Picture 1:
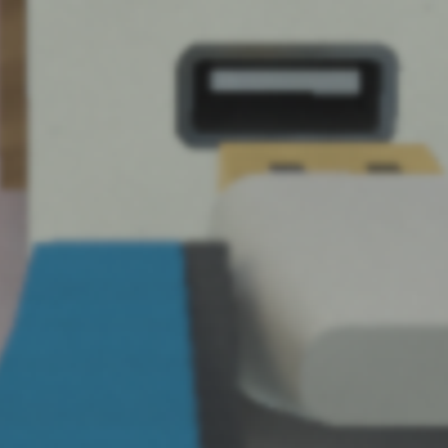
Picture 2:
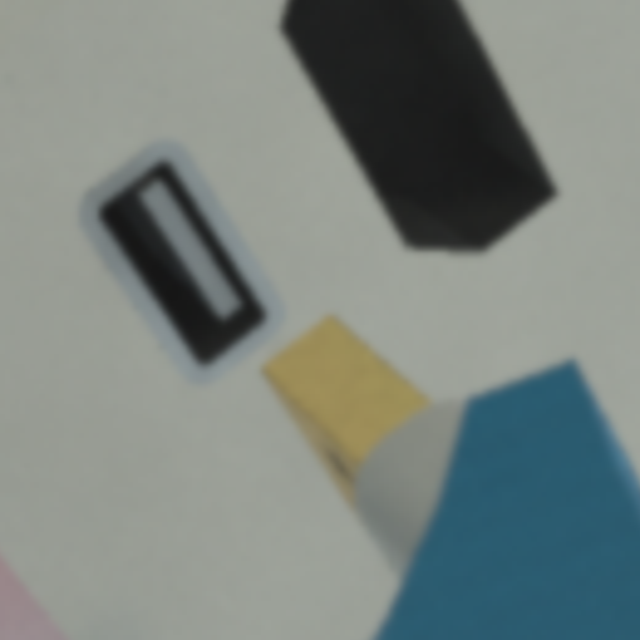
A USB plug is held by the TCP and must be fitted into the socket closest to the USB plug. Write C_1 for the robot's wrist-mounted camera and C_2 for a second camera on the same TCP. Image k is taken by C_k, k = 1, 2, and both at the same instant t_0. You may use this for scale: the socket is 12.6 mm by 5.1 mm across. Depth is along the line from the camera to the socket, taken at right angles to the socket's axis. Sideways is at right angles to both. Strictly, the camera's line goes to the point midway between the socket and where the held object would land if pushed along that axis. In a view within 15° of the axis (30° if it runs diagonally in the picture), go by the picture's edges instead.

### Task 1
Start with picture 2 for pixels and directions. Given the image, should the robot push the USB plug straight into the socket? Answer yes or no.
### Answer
Yes. It's lined up and straight, so push it straight in.
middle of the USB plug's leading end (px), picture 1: (322, 181)
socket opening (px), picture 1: (286, 96)
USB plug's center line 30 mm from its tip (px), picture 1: (395, 353)
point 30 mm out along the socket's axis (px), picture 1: (340, 221)
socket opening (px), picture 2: (184, 266)
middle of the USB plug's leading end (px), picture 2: (347, 423)
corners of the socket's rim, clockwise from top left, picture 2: (92, 210), (166, 154), (270, 318), (201, 371)
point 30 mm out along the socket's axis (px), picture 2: (430, 498)
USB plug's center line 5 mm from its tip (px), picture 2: (392, 465)
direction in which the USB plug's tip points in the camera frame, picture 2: [-0.42, -0.49, 0.76]
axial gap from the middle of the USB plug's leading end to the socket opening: 21.2 mm
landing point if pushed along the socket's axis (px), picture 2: (183, 267)
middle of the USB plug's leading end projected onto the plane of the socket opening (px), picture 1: (286, 98)
